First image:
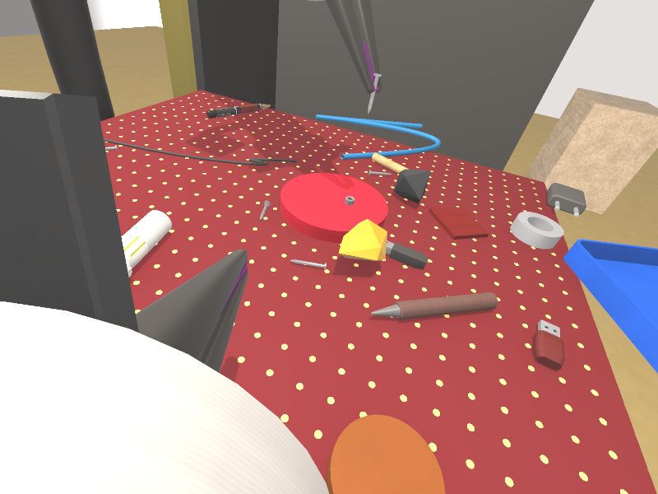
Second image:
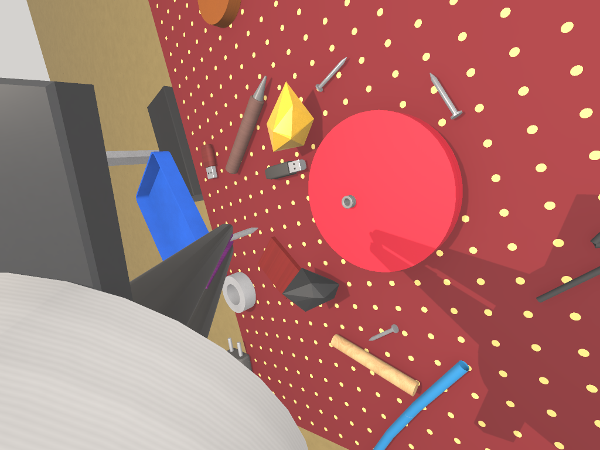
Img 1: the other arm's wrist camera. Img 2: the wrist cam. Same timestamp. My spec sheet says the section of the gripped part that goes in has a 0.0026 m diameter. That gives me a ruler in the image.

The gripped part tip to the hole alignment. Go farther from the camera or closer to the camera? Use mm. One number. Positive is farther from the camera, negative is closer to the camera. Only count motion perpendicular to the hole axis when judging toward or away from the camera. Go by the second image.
1

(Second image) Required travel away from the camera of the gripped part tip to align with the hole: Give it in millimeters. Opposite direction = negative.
1

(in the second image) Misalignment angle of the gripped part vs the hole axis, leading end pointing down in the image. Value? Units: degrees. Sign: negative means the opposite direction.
-4
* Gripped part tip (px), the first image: (368, 113)
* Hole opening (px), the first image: (350, 198)
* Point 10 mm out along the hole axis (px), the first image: (352, 188)
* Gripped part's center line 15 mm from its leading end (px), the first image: (373, 92)
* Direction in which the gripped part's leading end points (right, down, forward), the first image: [-0.16, 0.79, 0.60]
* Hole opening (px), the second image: (346, 202)
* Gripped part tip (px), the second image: (257, 228)
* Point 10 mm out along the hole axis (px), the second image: (337, 204)
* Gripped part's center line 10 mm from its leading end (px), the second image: (240, 234)
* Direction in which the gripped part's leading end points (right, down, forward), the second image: [0.66, -0.27, 0.70]
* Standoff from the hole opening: 75 mm
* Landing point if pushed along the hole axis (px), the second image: (347, 203)
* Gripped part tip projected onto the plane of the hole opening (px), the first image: (350, 197)
